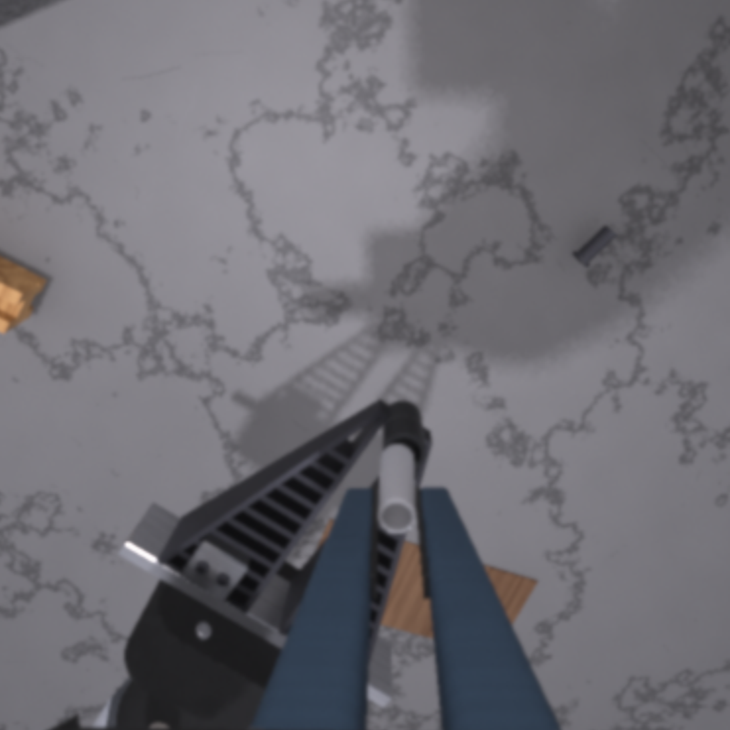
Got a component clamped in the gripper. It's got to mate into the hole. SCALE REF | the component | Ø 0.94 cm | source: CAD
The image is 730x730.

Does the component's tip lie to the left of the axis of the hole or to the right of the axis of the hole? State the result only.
left
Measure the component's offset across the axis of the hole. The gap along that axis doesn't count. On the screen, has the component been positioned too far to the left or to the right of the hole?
It has been positioned too far to the left.
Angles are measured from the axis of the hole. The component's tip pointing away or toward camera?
away
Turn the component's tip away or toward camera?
toward
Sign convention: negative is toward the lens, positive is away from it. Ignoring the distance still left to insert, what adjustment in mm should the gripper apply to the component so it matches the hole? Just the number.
-1.7
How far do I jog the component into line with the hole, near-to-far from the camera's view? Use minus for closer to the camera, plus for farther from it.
-1.7 mm
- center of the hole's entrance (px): (404, 453)
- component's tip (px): (397, 459)
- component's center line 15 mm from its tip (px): (397, 486)
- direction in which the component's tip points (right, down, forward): [0.08, -0.21, 0.97]
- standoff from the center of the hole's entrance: 0.4 mm
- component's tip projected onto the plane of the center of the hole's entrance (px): (397, 458)
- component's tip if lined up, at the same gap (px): (404, 454)
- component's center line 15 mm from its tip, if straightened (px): (398, 489)
